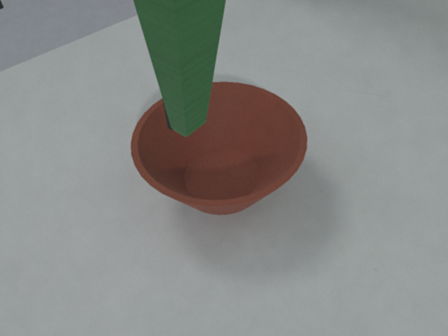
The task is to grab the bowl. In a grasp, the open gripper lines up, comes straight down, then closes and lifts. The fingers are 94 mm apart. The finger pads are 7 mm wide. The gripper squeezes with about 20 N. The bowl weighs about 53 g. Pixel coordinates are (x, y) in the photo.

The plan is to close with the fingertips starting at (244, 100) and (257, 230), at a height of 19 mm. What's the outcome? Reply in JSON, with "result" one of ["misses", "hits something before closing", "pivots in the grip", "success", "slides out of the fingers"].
{"result": "success"}
